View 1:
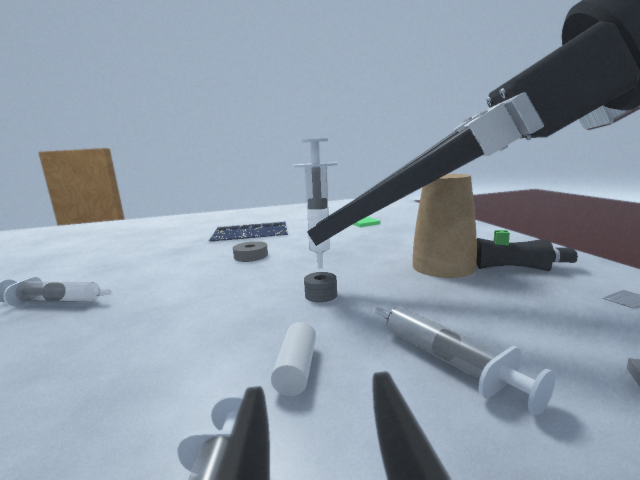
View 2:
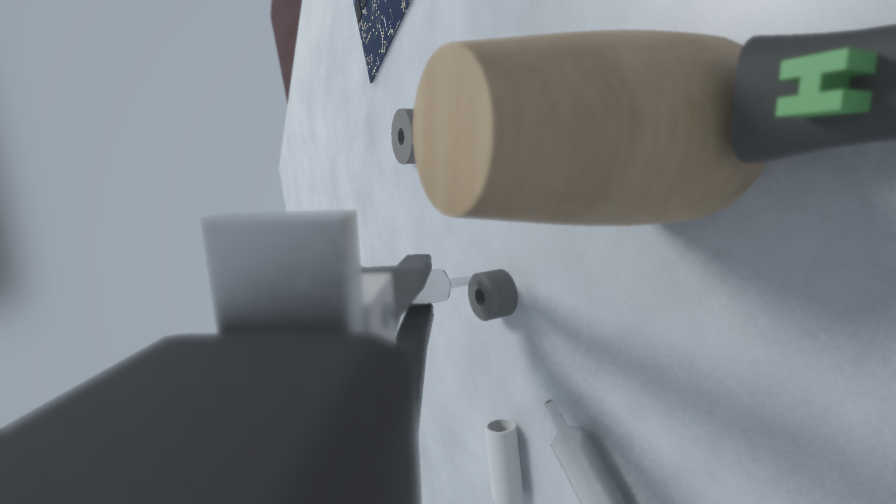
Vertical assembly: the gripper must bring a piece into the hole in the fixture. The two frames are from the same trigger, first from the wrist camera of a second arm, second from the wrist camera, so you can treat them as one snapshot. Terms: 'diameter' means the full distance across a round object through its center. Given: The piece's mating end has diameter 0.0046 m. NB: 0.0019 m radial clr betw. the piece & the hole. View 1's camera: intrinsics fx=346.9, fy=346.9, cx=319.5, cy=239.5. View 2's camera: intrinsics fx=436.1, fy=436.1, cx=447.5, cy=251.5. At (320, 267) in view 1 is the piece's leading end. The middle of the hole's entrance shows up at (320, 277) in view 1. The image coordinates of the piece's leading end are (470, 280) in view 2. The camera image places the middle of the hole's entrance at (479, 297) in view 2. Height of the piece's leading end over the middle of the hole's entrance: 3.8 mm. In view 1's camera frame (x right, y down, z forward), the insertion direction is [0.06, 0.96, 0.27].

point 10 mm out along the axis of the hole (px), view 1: (319, 263)
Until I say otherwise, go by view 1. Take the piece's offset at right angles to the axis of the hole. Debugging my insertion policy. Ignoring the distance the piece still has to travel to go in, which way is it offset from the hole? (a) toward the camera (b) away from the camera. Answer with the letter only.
b
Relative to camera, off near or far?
Far
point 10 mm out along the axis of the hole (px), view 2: (460, 301)
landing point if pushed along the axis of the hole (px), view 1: (320, 273)
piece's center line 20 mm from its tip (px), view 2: (430, 286)
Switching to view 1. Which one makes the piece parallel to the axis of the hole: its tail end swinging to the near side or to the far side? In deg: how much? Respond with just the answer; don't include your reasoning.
near side, 1°
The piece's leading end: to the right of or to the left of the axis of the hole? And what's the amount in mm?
right, 0.5 mm
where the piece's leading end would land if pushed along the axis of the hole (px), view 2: (477, 278)
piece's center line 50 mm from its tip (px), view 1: (317, 195)
